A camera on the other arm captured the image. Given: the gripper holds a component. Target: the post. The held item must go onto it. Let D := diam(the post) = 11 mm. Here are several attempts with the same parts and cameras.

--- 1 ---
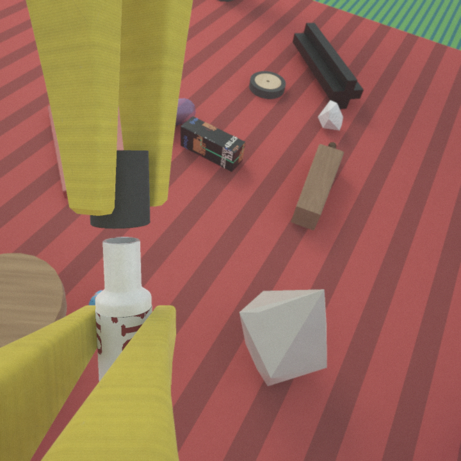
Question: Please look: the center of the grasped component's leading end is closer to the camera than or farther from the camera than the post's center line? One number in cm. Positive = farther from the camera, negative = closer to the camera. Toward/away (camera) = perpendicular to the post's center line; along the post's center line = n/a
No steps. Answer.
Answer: 0.00

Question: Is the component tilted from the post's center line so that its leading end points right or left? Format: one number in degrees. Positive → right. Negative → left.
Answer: 0

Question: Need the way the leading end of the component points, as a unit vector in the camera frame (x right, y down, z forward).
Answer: [-0.01, 0.98, 0.18]

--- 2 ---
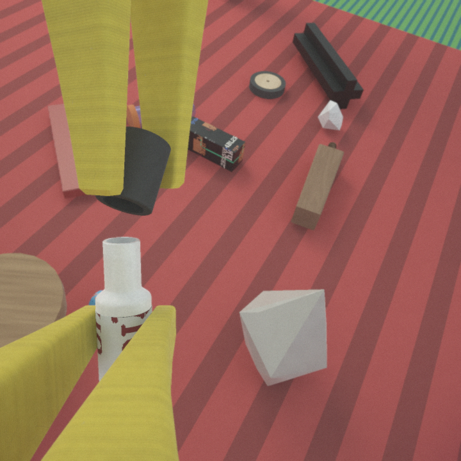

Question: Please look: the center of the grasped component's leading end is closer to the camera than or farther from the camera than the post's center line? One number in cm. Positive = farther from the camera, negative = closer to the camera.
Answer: 0.11

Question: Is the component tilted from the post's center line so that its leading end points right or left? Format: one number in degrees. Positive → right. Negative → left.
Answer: -19

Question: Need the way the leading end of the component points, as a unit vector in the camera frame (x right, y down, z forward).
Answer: [-0.23, 0.94, -0.26]

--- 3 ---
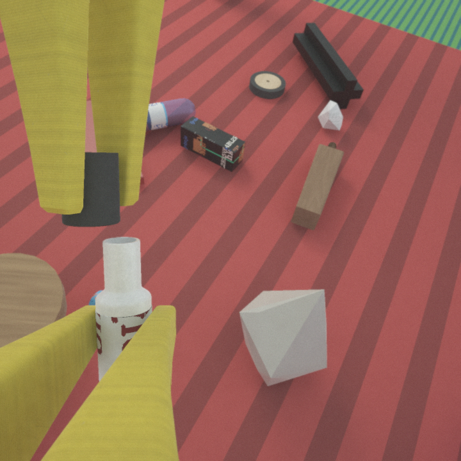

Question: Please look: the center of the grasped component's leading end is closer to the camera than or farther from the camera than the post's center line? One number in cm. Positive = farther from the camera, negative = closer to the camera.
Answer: 0.88

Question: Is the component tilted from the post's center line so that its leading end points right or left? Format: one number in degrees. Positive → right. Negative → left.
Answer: -1

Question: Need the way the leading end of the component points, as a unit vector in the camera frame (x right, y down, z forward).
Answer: [-0.02, 0.98, 0.19]

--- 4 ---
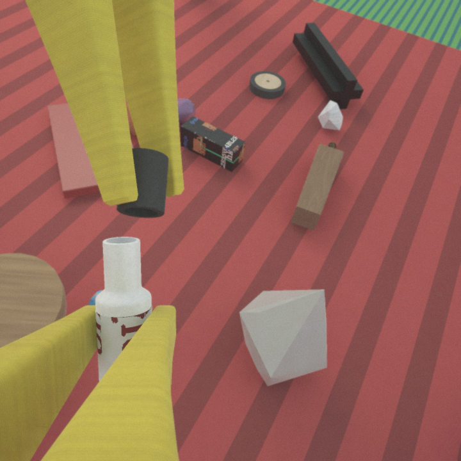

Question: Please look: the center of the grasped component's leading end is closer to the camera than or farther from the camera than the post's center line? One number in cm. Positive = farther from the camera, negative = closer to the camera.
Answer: 2.84

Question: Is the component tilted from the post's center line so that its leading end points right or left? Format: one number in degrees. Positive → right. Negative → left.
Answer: -7

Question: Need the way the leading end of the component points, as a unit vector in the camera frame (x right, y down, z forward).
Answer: [-0.05, 0.98, -0.21]

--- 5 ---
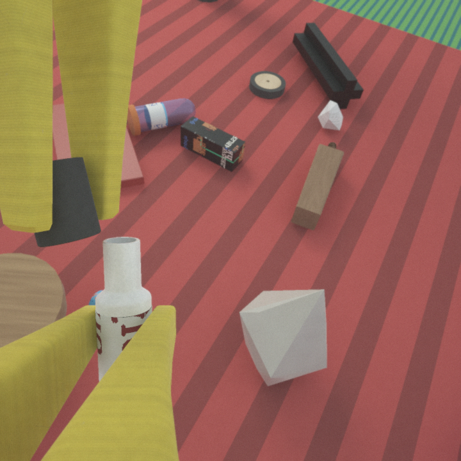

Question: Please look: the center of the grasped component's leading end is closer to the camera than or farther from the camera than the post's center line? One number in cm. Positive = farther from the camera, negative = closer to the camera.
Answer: -0.32

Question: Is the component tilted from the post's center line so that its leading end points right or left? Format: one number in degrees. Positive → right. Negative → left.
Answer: 11

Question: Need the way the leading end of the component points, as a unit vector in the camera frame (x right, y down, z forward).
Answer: [0.19, 0.97, 0.17]

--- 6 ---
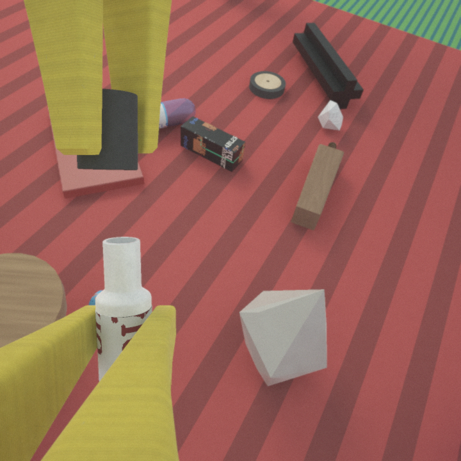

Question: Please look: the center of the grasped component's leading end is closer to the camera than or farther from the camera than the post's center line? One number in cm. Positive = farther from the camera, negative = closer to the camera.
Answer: 0.29

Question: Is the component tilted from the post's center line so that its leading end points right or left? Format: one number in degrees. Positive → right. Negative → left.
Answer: -1

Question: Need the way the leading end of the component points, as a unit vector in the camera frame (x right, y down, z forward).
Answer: [-0.02, 0.99, 0.15]

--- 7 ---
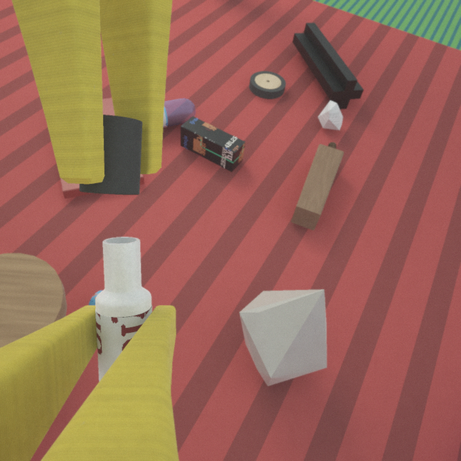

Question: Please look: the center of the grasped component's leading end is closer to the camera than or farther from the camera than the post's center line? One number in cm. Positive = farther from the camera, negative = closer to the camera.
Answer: 0.27

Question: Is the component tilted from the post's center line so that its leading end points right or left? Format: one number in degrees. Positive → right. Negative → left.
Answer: -4

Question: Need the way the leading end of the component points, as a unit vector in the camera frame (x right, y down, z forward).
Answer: [-0.06, 0.99, 0.11]

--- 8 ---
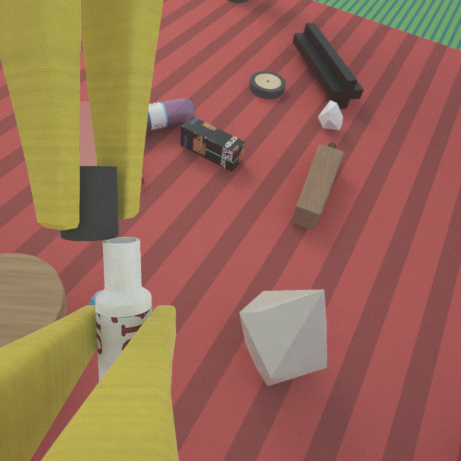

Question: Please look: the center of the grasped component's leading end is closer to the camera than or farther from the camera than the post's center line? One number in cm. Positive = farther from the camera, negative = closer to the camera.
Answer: 0.77

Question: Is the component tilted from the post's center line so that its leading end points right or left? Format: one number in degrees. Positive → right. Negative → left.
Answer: -1

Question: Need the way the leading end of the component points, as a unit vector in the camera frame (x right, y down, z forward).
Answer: [-0.01, 0.99, 0.17]
